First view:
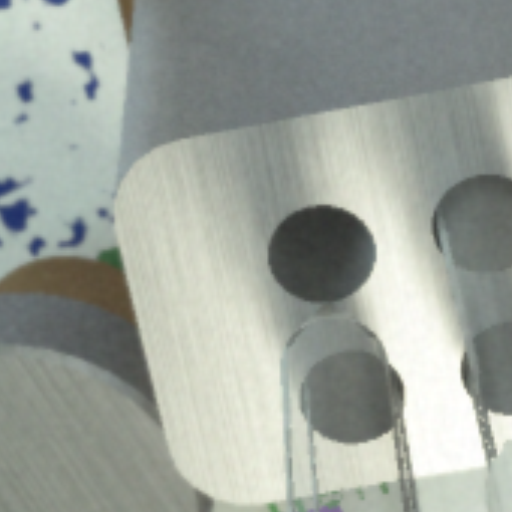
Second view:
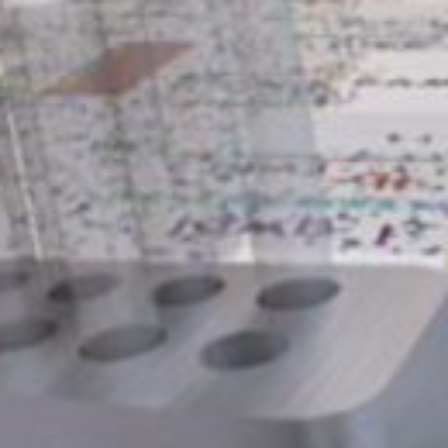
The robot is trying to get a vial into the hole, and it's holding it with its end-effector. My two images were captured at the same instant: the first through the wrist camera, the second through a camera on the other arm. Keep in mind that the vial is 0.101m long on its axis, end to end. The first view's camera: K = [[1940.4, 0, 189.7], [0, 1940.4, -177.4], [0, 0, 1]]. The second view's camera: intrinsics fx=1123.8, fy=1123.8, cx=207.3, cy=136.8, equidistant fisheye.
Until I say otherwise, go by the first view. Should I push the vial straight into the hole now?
Yes. It's lined up and straight, so slide it straight in.
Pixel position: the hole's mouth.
(322, 254)
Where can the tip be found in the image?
(329, 314)
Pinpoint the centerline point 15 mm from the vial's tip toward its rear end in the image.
(338, 406)
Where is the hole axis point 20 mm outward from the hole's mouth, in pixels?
(334, 363)
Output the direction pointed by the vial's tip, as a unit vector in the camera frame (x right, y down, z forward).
[0.02, -0.28, 0.96]
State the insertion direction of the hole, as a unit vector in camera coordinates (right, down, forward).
[0.01, -0.28, 0.96]
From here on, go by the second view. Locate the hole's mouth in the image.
(243, 349)
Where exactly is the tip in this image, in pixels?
(226, 256)
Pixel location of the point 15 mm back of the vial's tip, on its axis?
(205, 127)
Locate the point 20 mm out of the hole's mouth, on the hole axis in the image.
(215, 185)
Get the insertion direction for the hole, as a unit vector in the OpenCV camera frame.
[0.17, 0.96, 0.22]
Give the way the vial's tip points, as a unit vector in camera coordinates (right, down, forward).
[0.16, 0.96, 0.22]
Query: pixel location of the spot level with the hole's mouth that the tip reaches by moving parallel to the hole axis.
(243, 349)
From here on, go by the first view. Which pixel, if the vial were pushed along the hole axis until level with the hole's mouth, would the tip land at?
(322, 253)
